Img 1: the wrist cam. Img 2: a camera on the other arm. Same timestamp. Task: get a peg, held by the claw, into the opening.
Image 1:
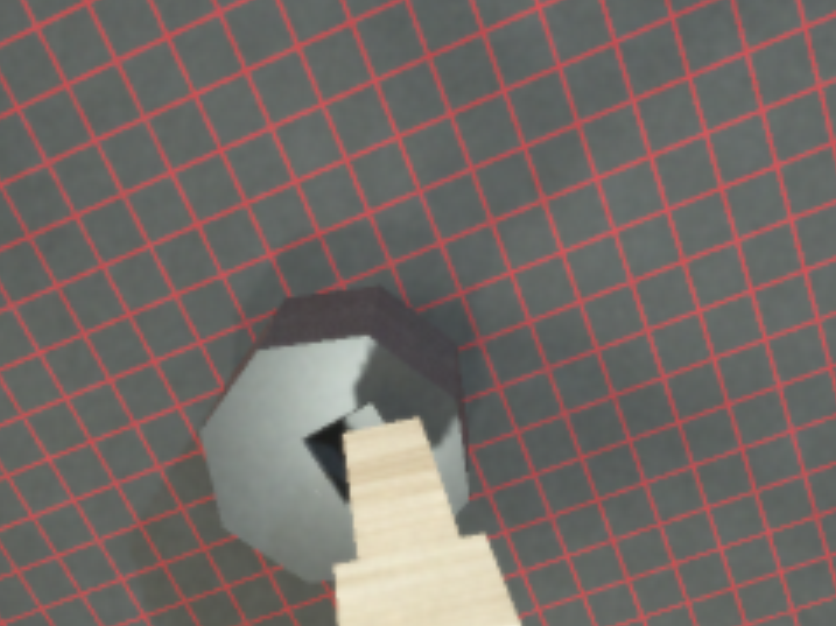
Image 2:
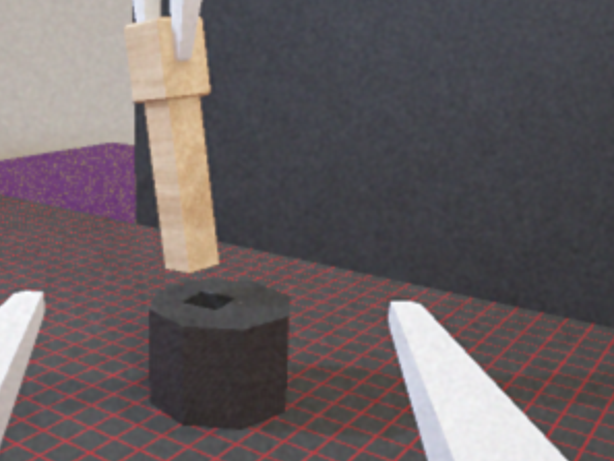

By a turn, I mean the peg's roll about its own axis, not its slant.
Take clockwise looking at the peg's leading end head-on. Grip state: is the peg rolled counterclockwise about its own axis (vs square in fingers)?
No
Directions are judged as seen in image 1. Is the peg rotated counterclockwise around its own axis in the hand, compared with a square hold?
Yes
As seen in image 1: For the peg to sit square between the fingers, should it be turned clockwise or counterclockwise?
Clockwise
